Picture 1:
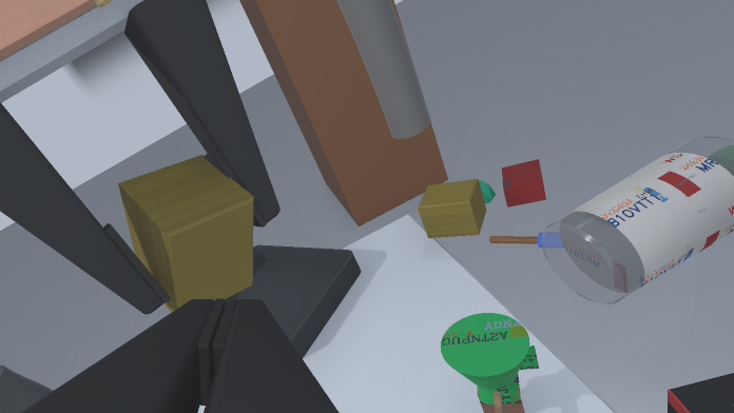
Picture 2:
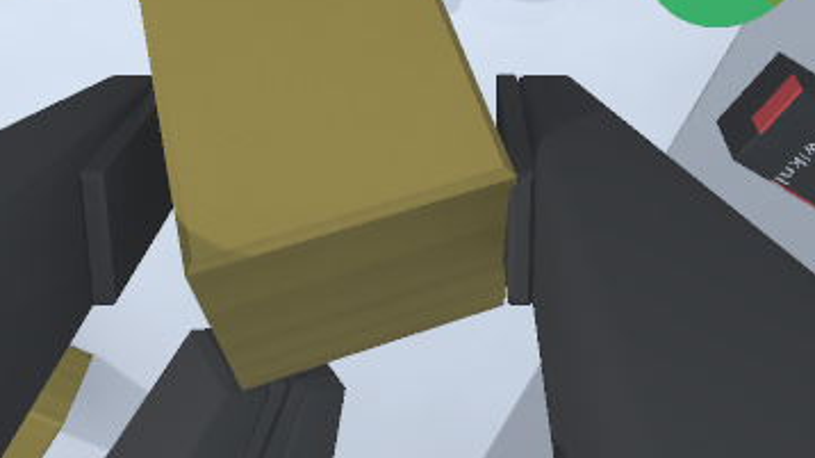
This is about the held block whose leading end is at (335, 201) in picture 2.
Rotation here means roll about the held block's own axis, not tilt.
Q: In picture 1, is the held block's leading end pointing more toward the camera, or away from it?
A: Toward

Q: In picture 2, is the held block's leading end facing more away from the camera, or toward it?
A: Away

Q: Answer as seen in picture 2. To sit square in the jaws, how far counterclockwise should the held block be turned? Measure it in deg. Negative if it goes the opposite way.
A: -18
